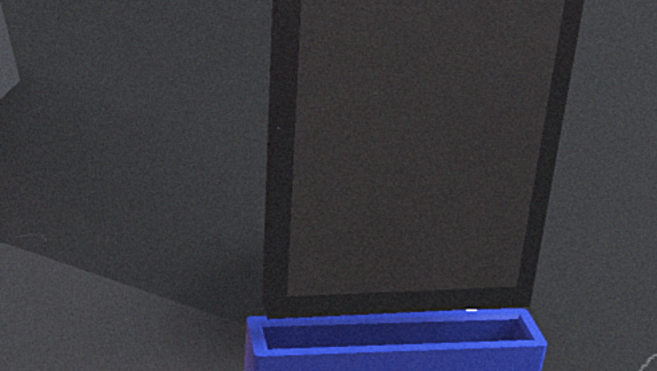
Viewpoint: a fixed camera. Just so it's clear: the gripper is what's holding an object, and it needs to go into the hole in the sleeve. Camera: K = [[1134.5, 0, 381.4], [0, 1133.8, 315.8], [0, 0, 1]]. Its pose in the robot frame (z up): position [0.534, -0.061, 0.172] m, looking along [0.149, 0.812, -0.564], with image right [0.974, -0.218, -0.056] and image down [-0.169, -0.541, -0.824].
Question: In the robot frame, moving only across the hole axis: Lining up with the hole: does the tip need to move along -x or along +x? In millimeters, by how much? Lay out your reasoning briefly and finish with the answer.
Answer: Move right ≈ 0.8 mm, along [0.94, -0.30, -0.16]
Move farther from the camera ≈ 1.1 mm, along [0.30, 0.95, -0.05]
x: 0.8 × 0.94 + 1.1 × 0.3 = 1.1 mm
So: 1.1 mm +x
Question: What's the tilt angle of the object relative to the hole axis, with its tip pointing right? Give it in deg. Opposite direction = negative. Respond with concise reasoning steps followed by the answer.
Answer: Tip at (397, 303)
50 mm back along its center line: (424, 59)
If it were straight, that would be at (430, 61)
The difference has a component of 7.1 px left
At about 5.71 px/mm, that's 7.1 / 5.71 = 1.2 mm
Its rear end leans asin(1.2 / 50) = 1° that way, so its tip points right
So: 1
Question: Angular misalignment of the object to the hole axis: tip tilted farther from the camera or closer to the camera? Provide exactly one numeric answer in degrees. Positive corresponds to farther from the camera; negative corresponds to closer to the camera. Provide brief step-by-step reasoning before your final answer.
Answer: If it were straight, the object would be seen about 59° from end-on
It's seen about 60° from end-on
Its rear end leans 60 - 59 = 1° farther from the camera, so its tip points closer to the camera
So: -1
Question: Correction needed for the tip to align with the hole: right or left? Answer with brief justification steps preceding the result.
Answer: Tip at (397, 303), hole at (398, 331)
Gap along the axis ≈ 7.1 mm
Pushed straight in, it lands at (393, 333)
Its miss has a component of 4.1 px left
Scale that way ≈ 4.95 px/mm
Offset = 4.1 / 4.95 = 0.8 mm
So: right
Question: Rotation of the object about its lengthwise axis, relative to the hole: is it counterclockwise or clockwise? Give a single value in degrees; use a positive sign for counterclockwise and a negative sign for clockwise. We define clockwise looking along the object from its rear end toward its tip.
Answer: 0
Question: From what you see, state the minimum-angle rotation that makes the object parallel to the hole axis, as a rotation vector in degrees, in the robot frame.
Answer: [1, 1, 0]
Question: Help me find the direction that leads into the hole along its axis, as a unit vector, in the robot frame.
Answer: [-0.17, 0.00, -0.99]
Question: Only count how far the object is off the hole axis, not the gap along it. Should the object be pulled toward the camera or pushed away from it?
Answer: pushed
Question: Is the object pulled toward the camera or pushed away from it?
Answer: pulled
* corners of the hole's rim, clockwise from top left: (262, 323), (517, 316), (530, 338), (267, 347)
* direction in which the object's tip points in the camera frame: [-0.08, 0.85, 0.52]
